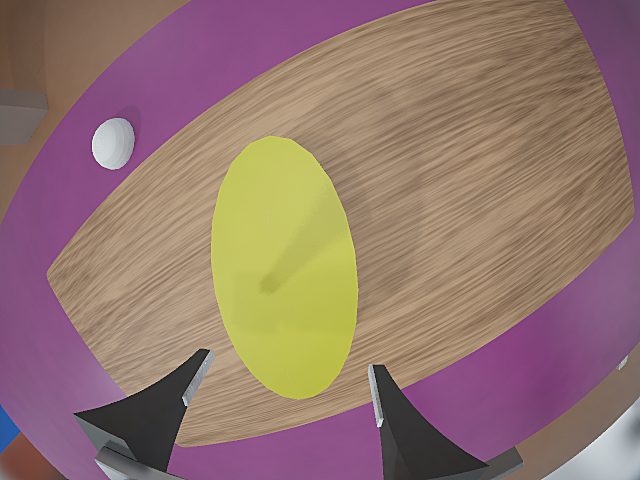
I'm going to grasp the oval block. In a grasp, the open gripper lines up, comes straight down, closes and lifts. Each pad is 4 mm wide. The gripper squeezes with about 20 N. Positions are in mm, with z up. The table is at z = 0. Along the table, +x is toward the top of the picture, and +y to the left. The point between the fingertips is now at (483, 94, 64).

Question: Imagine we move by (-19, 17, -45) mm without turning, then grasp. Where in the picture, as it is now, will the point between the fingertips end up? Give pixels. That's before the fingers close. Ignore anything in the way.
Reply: (271, 338)

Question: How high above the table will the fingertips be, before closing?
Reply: 19 mm

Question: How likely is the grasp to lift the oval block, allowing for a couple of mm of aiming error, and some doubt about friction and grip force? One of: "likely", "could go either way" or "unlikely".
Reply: unlikely

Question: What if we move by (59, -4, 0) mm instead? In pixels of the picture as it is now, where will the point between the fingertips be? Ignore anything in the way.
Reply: (294, 208)

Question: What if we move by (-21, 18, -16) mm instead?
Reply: (259, 373)
